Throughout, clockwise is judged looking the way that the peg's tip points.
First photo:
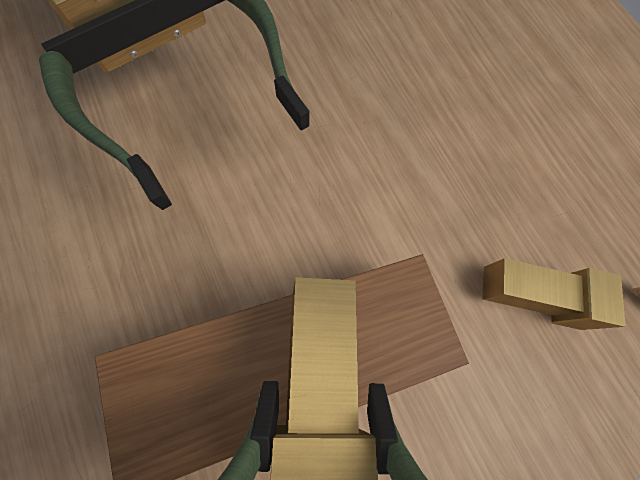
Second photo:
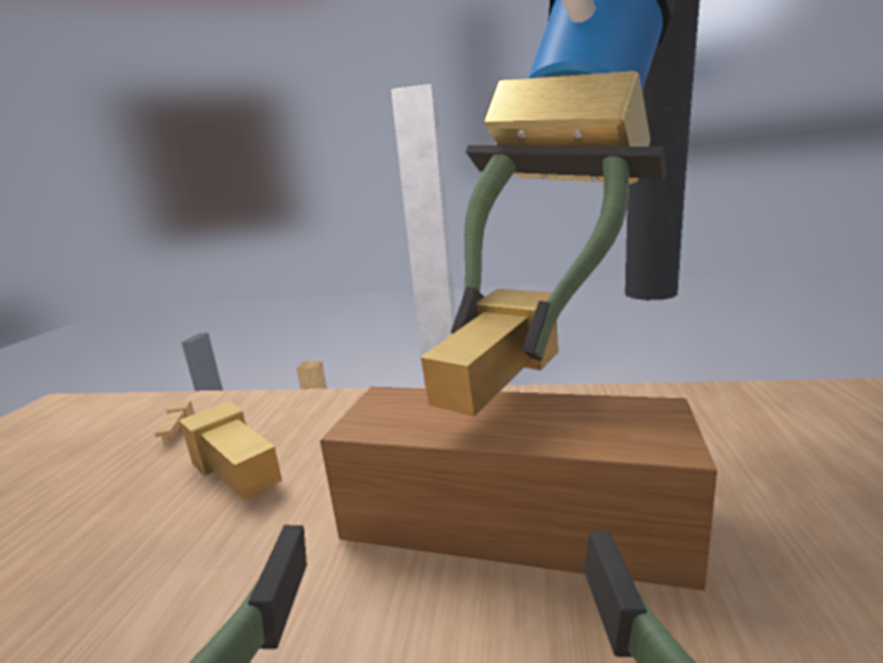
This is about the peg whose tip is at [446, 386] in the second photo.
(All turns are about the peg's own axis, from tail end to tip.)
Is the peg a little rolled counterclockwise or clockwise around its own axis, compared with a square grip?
clockwise

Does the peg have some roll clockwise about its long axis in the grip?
yes
